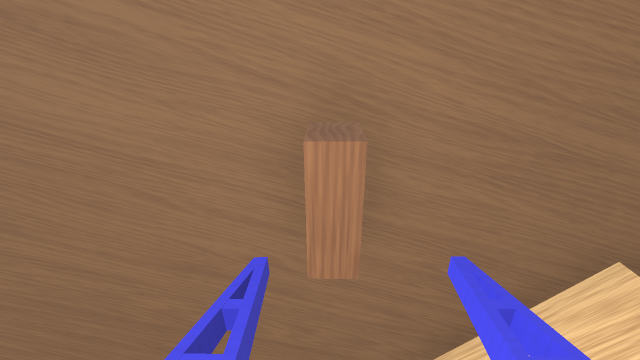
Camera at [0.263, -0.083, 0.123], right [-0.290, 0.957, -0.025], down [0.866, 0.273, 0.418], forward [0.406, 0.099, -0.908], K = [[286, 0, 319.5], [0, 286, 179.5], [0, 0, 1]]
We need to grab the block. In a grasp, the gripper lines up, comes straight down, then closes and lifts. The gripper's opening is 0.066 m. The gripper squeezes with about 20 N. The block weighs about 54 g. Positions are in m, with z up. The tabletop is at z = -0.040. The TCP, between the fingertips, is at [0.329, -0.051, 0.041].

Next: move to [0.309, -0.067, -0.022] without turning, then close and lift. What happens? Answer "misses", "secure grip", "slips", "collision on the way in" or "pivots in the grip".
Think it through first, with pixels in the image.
Open fingertips: [269, 149] and [394, 147]
Their height above the table: 0.018 m
Way in: clear.
The fingers overlap it by 0.020 m from their tips.
Width at the pads: 0.028 m
Once gripped, the pads press on it head-on.
Weight: about 54 g
Center of mass: [333, 200], 0.031 m horizontally from the middle of where it's gripped
The pads can hold that.
Answer: secure grip
